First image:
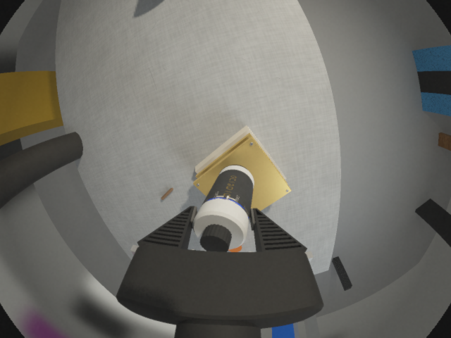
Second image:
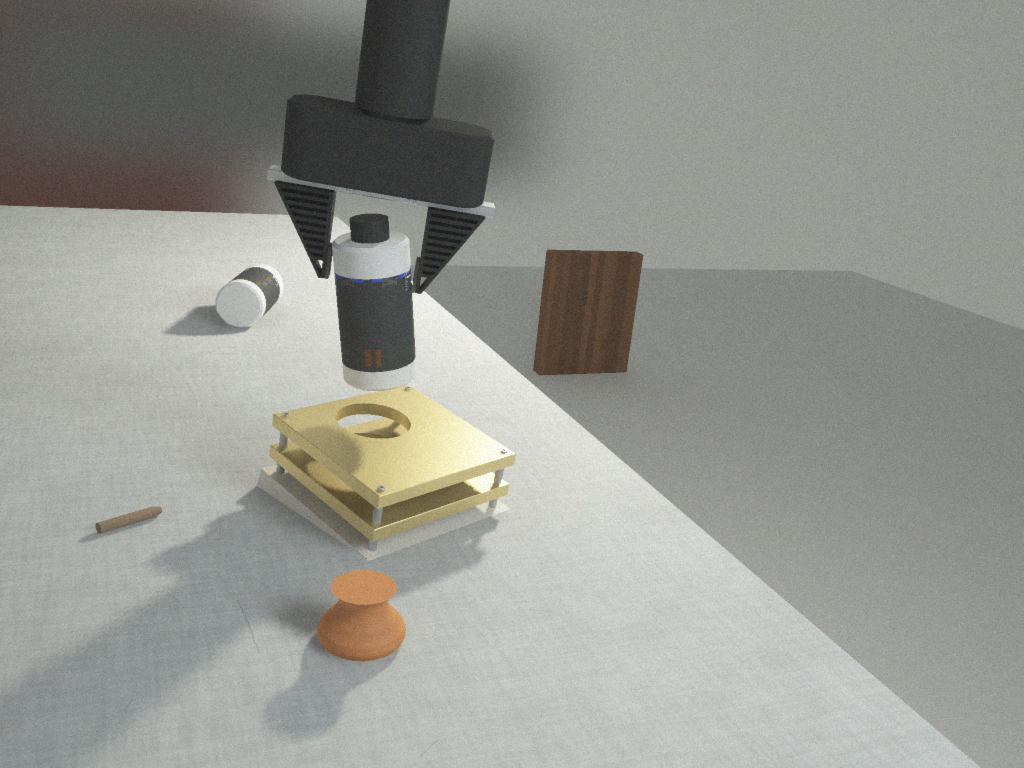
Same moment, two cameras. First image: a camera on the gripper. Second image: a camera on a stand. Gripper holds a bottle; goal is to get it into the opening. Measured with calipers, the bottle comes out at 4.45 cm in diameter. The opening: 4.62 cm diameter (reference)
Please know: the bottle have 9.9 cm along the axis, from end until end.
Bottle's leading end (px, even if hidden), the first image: (235, 181)
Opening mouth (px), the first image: (234, 179)
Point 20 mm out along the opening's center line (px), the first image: (235, 187)
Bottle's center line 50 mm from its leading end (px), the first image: (227, 206)
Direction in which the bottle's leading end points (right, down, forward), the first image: [0.21, -0.41, 0.89]
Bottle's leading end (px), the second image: (380, 377)
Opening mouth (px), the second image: (373, 420)
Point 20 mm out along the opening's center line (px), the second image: (377, 391)
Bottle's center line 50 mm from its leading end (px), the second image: (374, 300)
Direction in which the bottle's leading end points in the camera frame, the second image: [0.01, 0.92, 0.40]
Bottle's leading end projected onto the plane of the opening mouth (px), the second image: (375, 412)
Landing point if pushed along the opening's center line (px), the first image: (235, 172)
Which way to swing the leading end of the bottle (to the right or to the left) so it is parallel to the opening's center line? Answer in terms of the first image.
Left
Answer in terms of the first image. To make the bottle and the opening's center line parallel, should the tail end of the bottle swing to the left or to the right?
Right
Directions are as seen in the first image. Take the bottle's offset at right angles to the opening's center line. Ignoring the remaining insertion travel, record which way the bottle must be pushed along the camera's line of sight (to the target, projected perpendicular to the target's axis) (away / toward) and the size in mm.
Away, 10.9 mm
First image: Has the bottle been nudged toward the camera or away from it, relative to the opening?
Toward it
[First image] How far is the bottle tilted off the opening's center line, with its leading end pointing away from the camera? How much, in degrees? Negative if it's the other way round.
+2
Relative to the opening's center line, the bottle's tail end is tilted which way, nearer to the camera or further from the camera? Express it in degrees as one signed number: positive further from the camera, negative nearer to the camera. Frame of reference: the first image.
-2
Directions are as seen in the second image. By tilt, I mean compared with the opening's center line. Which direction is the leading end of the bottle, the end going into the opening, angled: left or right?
right
